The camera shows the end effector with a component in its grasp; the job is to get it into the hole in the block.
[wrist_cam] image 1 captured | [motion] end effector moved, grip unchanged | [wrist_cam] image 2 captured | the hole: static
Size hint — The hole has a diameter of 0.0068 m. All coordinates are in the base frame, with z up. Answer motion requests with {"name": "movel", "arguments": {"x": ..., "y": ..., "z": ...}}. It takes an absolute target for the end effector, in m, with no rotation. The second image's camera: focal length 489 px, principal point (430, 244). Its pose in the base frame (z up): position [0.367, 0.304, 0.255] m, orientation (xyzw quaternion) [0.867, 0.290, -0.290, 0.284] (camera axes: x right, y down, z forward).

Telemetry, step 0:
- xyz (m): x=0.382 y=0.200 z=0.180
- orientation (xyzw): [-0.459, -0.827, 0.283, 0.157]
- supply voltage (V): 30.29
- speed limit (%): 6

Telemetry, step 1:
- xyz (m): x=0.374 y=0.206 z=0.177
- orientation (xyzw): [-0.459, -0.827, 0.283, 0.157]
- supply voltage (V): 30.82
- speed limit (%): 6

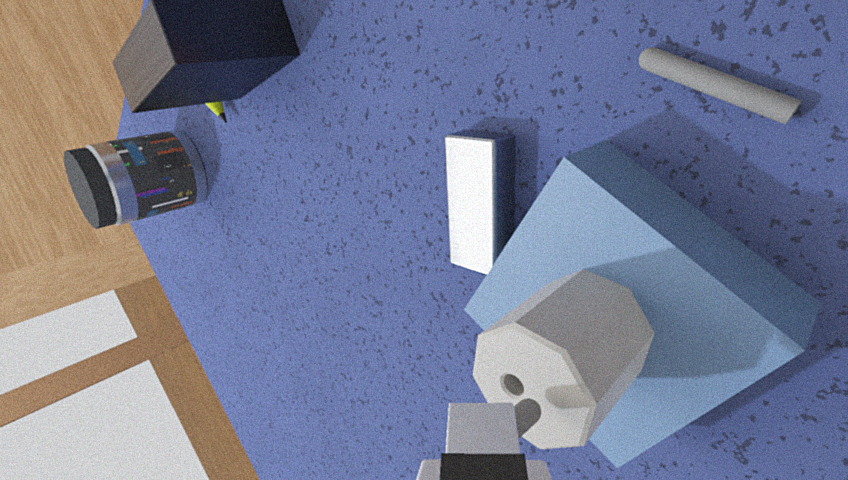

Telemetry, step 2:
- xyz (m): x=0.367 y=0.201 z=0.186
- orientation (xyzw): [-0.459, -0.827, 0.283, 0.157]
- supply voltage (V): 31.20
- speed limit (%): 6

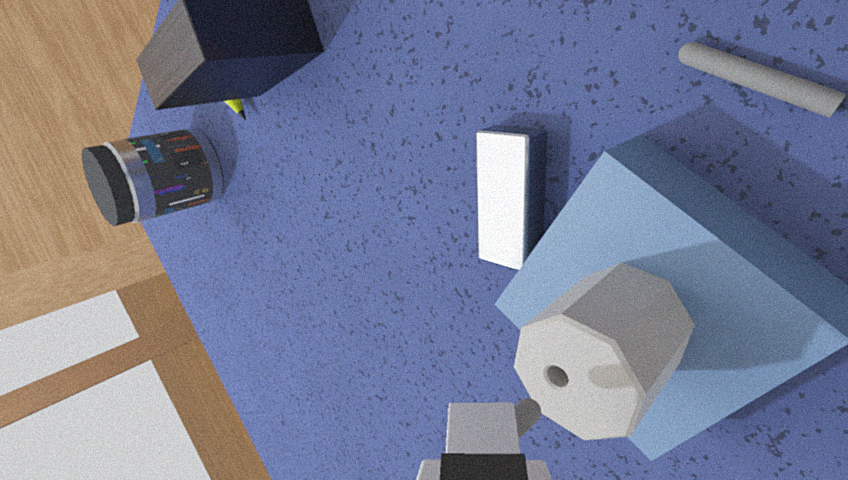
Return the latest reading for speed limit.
6%

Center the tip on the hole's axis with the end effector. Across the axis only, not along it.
{"name": "movel", "arguments": {"x": 0.366, "y": 0.200, "z": 0.186}}

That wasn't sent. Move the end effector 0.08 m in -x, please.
{"name": "movel", "arguments": {"x": 0.287, "y": 0.201, "z": 0.186}}
